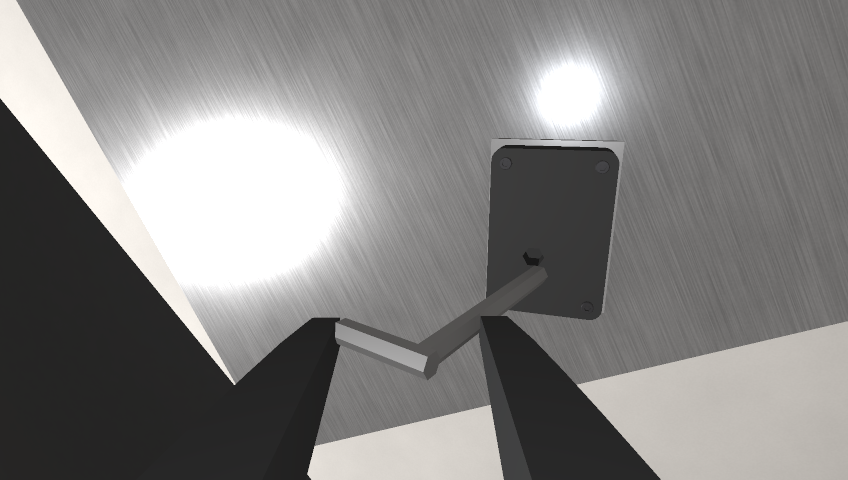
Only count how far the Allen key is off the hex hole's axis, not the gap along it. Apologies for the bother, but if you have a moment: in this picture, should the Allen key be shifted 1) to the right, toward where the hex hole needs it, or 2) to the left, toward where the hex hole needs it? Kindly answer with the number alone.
2
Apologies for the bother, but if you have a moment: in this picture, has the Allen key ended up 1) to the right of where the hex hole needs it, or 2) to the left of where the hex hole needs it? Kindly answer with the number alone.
1
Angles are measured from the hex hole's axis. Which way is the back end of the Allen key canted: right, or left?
It's canted left.
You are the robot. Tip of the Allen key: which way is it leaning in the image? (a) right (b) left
a
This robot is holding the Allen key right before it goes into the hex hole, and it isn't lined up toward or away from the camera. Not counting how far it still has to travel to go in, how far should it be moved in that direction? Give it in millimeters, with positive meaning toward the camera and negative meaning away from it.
+6.1 mm
